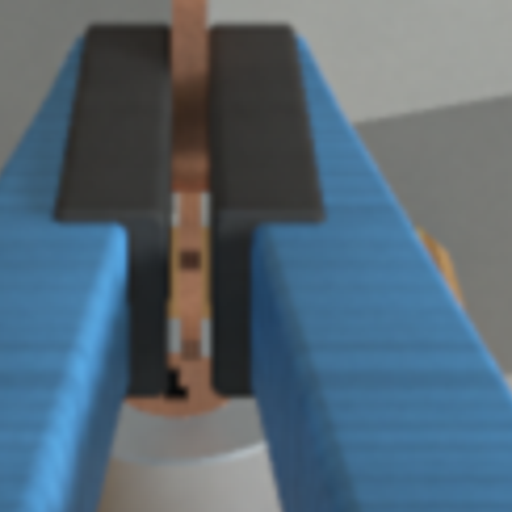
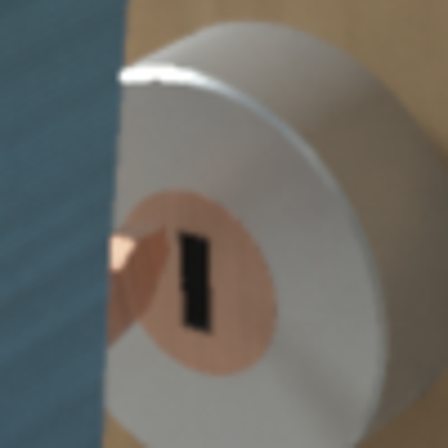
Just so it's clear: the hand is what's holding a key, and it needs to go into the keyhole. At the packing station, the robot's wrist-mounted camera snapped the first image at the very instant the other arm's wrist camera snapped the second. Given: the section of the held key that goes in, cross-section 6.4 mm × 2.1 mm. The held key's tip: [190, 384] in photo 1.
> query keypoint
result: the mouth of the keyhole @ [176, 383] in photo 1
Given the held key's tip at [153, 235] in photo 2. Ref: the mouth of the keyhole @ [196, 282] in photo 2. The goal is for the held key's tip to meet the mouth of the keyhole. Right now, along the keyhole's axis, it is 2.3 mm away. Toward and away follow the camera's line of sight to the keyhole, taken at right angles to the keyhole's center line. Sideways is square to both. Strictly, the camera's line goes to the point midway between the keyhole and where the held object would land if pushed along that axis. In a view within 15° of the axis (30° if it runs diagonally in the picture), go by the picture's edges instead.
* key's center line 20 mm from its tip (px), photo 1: [190, 185]
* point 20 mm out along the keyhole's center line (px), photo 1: [176, 205]
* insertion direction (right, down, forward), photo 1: [0.00, 0.92, 0.39]
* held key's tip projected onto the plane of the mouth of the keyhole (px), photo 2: [175, 221]
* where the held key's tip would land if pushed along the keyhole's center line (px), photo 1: [190, 404]
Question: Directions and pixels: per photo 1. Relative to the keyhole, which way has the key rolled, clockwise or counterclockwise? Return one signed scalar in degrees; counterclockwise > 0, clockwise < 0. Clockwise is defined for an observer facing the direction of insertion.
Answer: 0.0
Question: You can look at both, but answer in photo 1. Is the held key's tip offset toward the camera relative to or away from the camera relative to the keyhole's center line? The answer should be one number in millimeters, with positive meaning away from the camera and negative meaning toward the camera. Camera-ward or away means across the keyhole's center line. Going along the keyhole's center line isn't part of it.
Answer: -3.8
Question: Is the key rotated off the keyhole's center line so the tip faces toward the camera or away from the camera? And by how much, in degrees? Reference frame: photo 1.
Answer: toward, 13.1°
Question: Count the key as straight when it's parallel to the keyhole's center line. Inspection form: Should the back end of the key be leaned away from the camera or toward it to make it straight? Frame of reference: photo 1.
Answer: The back end should be leaned 13.1° toward the camera.
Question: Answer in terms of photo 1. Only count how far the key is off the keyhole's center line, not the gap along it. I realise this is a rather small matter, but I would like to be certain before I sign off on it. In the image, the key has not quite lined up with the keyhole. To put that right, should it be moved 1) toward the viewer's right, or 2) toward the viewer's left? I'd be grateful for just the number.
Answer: 2
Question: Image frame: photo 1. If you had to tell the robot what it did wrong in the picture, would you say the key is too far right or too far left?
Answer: I'd say it's too far right.
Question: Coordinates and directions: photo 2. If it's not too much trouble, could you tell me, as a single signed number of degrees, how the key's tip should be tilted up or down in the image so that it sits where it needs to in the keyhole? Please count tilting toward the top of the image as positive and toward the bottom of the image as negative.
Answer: -10.4°
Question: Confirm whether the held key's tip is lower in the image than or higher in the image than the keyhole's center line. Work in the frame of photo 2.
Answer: higher
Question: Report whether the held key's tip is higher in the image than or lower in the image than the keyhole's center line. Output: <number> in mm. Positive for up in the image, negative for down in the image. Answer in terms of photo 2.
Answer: 3.9
